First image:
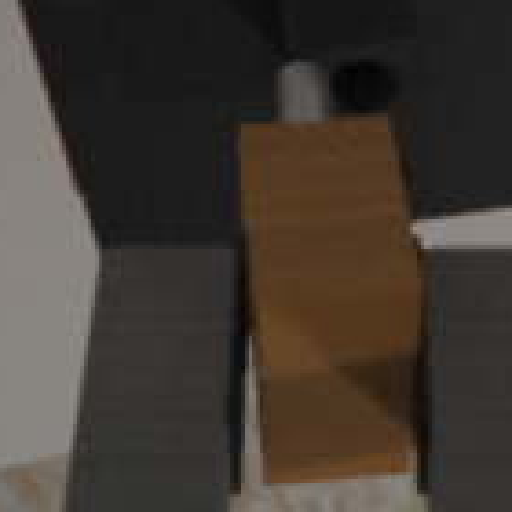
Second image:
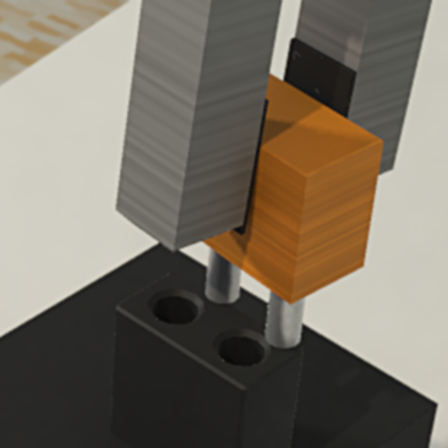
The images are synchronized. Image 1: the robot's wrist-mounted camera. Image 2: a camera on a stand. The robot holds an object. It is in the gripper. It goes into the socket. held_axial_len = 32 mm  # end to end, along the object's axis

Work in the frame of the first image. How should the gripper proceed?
Turn the object 6 degrees anticlockwise, as seen from its back end. Move the object 6.1 mm to the right and 2.5 mm away from the viewer. Then slide it straight in.
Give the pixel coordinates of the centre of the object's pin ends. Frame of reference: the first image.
(302, 126)
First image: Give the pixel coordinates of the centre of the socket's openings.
(366, 134)
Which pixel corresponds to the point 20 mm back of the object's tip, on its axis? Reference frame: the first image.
(323, 279)
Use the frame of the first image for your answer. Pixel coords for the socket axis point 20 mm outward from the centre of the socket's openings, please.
(393, 286)
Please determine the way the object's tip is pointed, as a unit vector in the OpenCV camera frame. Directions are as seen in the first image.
[-0.10, -0.65, 0.75]
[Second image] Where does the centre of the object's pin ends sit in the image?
(251, 314)
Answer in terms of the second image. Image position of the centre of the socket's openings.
(208, 326)
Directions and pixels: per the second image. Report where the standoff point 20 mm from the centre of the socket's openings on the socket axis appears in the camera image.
(219, 206)
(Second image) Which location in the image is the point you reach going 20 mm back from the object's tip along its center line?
(265, 194)
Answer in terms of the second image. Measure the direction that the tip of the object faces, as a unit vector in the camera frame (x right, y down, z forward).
[0.01, 0.77, 0.64]
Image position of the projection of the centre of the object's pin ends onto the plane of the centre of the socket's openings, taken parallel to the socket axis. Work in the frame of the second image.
(251, 315)
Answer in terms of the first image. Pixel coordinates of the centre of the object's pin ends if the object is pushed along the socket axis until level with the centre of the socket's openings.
(302, 125)
